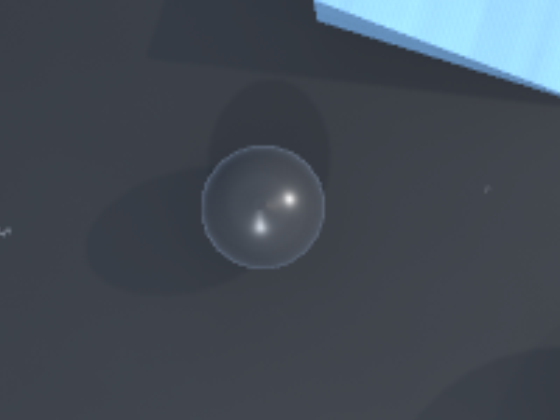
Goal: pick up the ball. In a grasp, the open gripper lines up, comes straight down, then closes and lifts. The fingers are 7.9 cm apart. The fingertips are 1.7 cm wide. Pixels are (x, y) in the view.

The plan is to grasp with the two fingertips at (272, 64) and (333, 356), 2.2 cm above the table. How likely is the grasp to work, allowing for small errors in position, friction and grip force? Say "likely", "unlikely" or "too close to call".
too close to call
